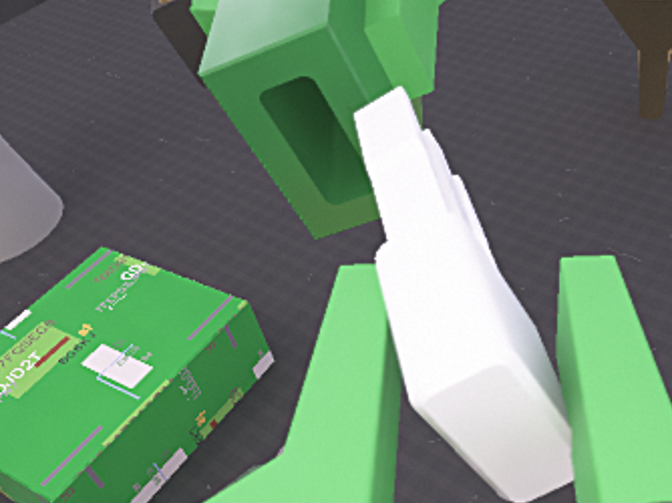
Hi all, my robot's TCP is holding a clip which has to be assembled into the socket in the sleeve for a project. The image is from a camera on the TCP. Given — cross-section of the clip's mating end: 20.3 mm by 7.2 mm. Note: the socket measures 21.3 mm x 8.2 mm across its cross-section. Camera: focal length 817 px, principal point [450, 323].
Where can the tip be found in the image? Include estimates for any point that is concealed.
[411, 150]
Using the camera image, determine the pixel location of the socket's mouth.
[320, 145]
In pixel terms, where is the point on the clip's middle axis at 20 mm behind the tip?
[442, 242]
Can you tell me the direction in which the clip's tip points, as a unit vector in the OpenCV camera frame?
[-0.22, -0.69, 0.69]
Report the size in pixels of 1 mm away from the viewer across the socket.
5.9
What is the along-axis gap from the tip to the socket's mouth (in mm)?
4.8
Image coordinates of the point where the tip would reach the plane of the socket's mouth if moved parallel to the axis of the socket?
[410, 129]
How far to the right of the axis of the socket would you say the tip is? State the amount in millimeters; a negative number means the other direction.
+12.4
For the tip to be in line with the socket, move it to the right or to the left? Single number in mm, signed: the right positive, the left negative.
-12.4
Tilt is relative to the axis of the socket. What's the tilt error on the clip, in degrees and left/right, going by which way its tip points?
10° left
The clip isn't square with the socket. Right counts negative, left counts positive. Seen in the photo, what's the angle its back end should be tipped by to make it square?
10°
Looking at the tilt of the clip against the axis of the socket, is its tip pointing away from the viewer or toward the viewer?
away
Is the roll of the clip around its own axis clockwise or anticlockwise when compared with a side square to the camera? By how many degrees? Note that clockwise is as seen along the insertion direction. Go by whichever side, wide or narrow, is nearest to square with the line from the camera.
13° anticlockwise
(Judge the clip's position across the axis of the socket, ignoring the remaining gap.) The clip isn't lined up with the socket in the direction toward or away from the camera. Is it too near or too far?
Too near
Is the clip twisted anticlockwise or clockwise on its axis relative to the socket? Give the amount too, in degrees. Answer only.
5° anticlockwise
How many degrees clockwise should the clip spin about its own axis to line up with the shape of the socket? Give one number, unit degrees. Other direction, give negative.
+5
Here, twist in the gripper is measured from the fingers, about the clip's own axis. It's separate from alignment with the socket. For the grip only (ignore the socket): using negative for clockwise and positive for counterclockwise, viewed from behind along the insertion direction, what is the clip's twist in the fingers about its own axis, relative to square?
24°
